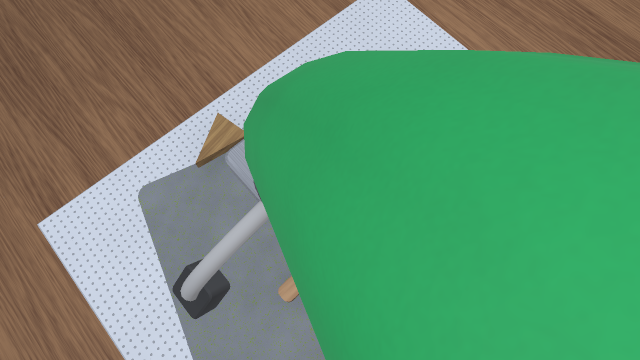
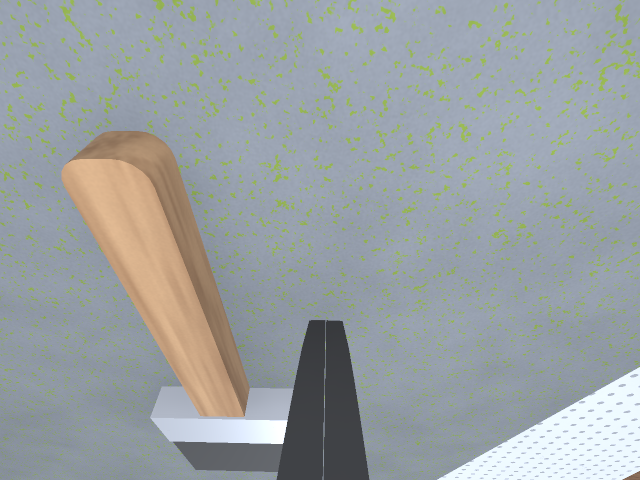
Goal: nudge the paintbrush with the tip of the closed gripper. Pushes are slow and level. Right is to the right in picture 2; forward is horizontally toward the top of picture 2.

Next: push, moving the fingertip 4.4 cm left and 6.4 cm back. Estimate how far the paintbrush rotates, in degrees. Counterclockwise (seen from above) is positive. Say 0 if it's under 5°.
0

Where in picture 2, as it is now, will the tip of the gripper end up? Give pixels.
[223, 411]

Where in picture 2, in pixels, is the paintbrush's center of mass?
[226, 403]

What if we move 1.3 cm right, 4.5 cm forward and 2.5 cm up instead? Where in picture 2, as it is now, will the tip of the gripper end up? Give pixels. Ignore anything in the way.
[399, 302]

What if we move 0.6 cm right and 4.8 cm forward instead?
[355, 202]

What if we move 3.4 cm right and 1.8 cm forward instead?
[450, 292]
